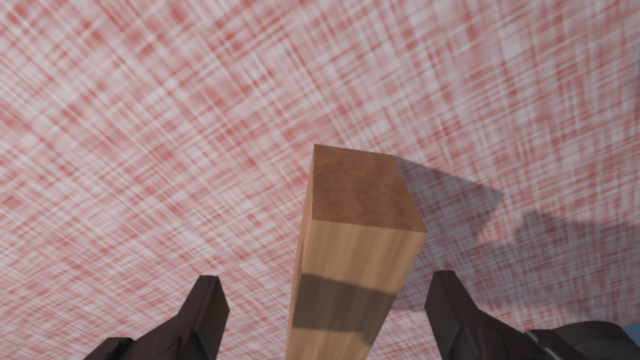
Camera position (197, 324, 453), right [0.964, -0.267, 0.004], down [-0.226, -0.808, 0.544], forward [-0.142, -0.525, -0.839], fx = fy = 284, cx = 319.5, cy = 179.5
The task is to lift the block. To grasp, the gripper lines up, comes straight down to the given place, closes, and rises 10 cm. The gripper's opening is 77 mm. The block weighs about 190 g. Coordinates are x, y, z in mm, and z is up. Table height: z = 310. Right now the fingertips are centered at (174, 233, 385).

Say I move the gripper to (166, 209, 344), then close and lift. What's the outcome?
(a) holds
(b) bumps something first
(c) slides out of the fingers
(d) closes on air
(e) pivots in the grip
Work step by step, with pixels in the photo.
Open fingertips: (250, 255) and (390, 252)
Their height above the table: 34 mm
Way in: clear.
The fingers overlap it by 30 mm from their tips.
Width at the pads: 46 mm
Once gripped, the pads press on it about 5° from head-on.
Weight: about 190 g
Center of mass: (338, 260), 7 mm horizontally from the middle of where it's gripped
The pads can hold that.
Answer: a

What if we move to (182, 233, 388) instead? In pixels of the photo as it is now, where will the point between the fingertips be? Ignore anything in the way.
(346, 293)

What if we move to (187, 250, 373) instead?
(345, 229)

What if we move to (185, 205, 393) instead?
(369, 345)

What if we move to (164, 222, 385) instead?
(308, 311)

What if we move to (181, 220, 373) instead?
(346, 281)

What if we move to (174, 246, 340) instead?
(317, 194)
